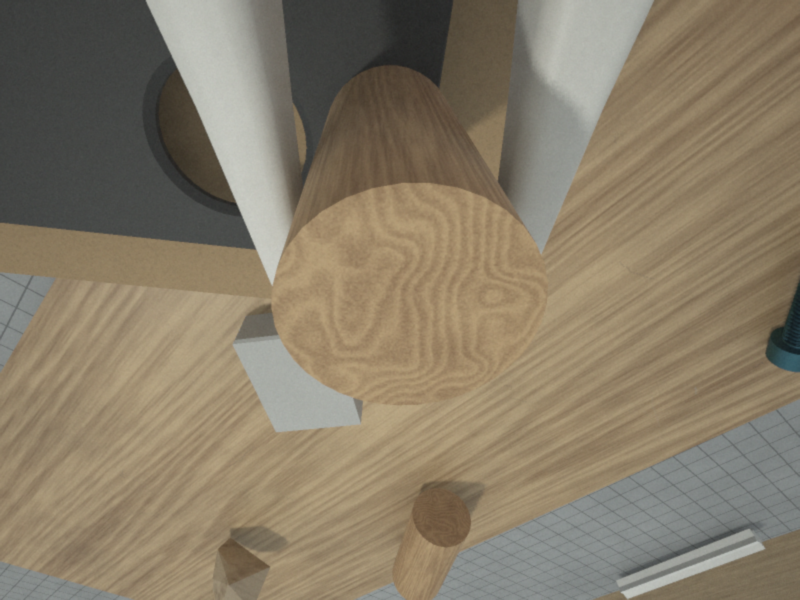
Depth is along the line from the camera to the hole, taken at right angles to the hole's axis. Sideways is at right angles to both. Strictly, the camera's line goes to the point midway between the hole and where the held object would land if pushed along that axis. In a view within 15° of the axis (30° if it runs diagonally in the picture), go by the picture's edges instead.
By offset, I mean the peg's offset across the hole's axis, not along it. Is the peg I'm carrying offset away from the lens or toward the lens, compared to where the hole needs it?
It's offset toward the lens.
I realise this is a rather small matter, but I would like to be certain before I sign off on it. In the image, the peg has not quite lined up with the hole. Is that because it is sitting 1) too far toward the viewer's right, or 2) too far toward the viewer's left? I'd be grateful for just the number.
1
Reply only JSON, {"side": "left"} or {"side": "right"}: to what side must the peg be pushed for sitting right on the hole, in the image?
{"side": "left"}
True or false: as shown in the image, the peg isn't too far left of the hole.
True
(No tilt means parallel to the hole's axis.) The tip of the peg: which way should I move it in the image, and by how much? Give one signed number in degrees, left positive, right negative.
-2.4°
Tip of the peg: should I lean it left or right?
Right.
